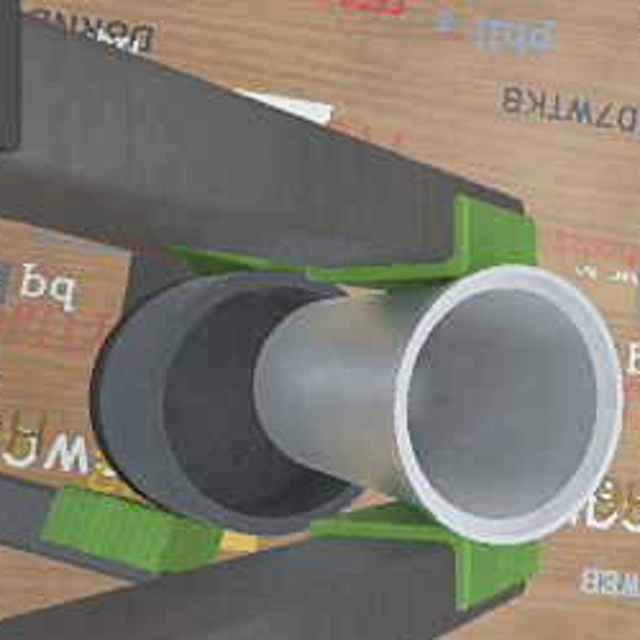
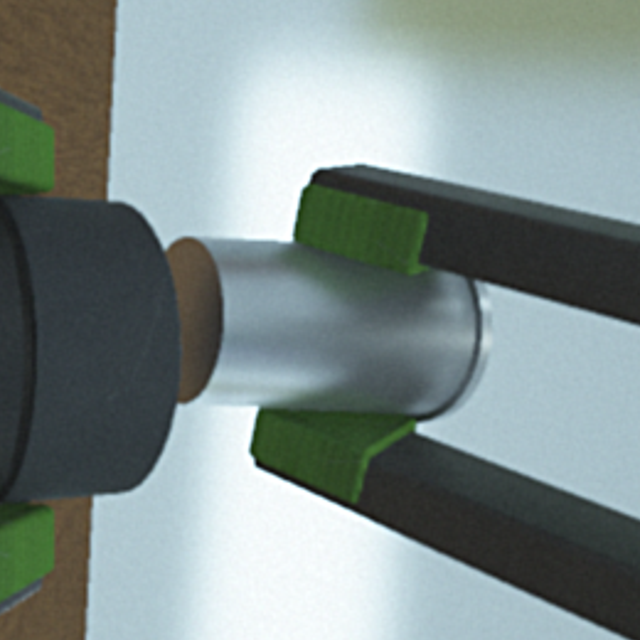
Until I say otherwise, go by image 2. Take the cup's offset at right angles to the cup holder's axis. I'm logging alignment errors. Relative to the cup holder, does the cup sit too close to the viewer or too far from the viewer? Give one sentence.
It sits too far from the viewer.
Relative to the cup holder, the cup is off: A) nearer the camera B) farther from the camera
B
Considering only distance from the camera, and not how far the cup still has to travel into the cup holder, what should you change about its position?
Move it closer to the camera
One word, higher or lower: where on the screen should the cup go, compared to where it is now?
lower
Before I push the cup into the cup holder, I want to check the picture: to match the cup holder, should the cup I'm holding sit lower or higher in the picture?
lower
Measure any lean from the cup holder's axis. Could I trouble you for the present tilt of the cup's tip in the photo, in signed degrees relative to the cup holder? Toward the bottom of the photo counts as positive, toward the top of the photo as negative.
-2°
